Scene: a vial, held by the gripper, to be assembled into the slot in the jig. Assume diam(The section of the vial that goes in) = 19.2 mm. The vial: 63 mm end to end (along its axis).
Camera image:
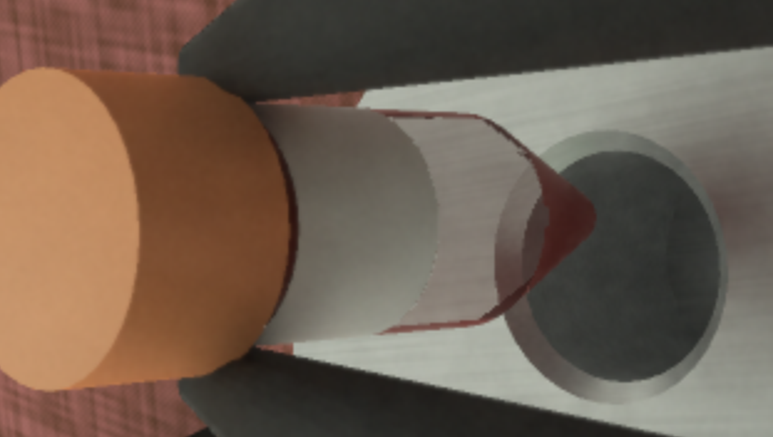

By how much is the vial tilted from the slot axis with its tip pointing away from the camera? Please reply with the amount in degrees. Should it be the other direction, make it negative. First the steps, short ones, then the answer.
If it were straight, the vial would be seen about 36° from end-on
It's seen about 36° from end-on
Its tail end leans 36 - 36 = 0°
Answer: 0
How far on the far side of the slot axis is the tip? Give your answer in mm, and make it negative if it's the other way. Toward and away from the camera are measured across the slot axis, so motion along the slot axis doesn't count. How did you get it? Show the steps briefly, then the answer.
Tip at (575, 217), slot at (603, 266)
Gap along the axis ≈ 1.7 mm
Pushed straight in, it lands at (586, 217)
Its miss has a component of 14.6 px away from the camera
Scale that way ≈ 8.73 px/mm
Offset = 14.6 / 8.73 = 1.7 mm
Answer: 1.7
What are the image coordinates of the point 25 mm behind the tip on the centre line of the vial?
(398, 221)
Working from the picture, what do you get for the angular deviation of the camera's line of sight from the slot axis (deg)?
35 deg
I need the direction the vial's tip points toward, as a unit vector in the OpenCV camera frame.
[0.78, 0.00, 0.63]
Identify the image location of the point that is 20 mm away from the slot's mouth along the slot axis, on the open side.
(467, 274)
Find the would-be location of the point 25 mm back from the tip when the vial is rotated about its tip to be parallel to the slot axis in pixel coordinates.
(398, 221)
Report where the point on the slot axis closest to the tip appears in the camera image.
(592, 267)
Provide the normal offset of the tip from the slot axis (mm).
5.2 mm
